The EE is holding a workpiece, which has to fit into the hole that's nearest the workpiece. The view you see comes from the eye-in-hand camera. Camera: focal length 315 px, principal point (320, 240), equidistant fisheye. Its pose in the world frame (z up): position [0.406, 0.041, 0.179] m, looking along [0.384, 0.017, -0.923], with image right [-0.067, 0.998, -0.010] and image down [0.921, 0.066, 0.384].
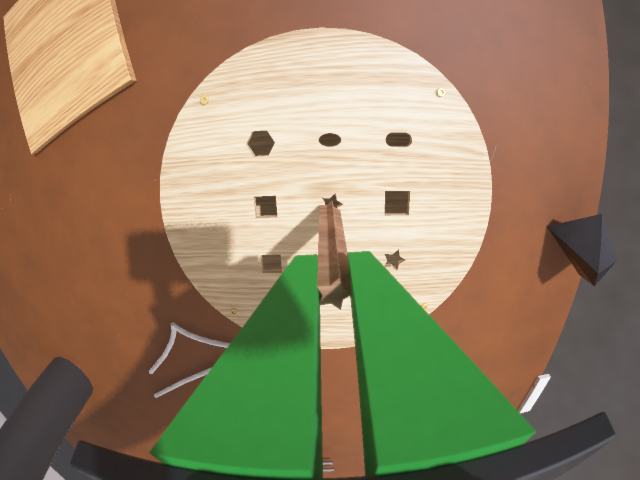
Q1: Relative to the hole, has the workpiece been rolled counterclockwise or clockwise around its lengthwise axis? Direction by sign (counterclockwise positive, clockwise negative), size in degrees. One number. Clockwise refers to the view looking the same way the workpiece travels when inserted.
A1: 2.1
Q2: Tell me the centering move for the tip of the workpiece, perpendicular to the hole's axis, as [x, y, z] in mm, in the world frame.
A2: [-2.6, 1.0, 0.0]
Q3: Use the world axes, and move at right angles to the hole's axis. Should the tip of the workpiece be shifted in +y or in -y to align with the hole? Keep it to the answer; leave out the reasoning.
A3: +y
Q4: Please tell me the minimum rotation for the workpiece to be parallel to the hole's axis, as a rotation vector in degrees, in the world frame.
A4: [0, 0, 0]
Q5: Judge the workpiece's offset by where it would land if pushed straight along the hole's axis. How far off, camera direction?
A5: 2.4 mm too far from the camera.
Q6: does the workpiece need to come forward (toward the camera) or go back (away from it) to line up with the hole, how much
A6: forward, 2.4 mm
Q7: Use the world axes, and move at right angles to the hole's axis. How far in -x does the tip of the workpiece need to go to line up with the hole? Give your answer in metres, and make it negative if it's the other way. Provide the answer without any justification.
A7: 0.0026
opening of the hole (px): (331, 204)
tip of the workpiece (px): (329, 210)
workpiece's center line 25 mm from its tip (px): (330, 228)
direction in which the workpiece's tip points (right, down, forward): [0.01, -0.38, 0.92]
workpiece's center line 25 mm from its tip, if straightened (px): (330, 228)
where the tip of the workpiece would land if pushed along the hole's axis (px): (329, 209)
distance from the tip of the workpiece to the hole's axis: 0.0028 m
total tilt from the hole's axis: 0.0°
